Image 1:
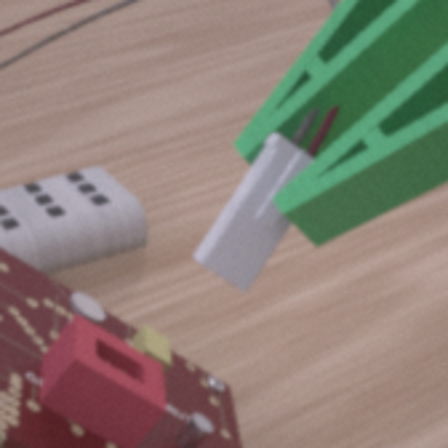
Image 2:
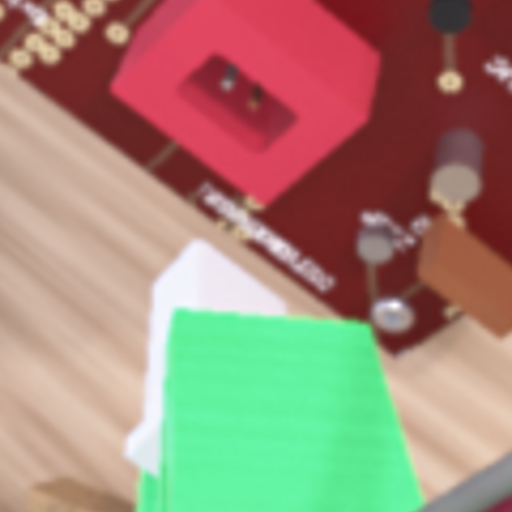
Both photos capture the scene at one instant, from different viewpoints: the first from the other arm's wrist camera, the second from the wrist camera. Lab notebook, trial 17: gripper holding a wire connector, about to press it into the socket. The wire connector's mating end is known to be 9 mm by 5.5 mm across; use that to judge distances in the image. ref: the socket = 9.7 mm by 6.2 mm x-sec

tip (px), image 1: (218, 275)
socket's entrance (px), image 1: (120, 361)
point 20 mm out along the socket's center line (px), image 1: (194, 270)
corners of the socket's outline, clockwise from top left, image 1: (95, 337), (144, 365), (145, 386), (95, 357)
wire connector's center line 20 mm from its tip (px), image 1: (291, 166)
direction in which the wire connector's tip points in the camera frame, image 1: [-0.55, 0.82, 0.12]
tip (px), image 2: (220, 295)
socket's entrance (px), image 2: (237, 104)
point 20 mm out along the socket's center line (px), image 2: (188, 255)
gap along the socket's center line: 21.5 mm
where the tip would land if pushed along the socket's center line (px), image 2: (268, 129)
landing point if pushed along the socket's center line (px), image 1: (138, 372)
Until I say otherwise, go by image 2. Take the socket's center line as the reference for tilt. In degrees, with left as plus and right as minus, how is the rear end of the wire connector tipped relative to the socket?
-7.8°
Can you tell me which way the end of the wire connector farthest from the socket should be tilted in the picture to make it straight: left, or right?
Left
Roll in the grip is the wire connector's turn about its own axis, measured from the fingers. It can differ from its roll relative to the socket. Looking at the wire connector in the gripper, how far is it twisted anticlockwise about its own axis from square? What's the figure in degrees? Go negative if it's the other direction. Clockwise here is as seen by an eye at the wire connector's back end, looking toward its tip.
-31.8
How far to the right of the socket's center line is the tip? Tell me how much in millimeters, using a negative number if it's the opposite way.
3.2
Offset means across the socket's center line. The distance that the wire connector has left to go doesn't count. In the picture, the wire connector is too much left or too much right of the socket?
Too much right
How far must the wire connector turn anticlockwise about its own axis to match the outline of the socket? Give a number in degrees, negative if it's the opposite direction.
1.2
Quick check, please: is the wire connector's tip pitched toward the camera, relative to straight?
No
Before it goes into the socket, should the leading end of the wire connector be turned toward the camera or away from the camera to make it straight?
toward
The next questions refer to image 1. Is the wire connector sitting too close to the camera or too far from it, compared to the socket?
Too far
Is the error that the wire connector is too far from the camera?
Yes
